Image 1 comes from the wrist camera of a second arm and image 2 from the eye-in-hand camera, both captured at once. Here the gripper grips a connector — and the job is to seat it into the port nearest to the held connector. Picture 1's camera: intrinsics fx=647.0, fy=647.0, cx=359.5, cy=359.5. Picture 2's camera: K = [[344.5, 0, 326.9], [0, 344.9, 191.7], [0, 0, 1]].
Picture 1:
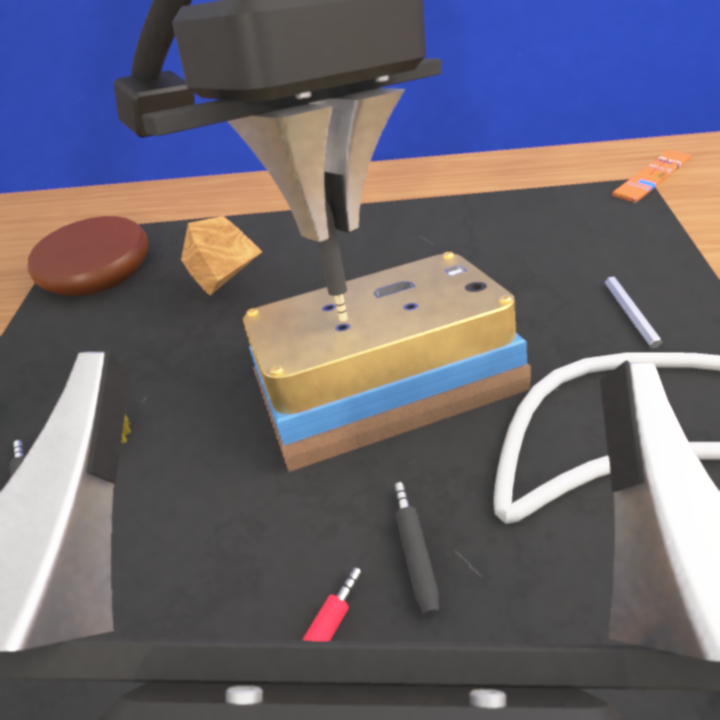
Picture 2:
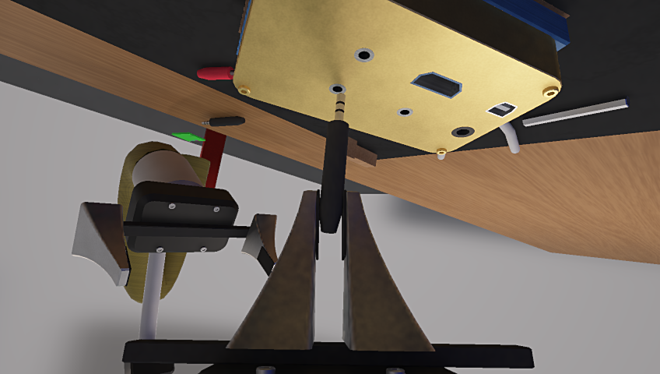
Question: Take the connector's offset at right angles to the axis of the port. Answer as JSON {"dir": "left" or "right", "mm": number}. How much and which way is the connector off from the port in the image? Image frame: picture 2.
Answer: {"dir": "right", "mm": 1.7}
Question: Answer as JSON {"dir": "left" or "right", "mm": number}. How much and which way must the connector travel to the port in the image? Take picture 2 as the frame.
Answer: {"dir": "left", "mm": 1.7}
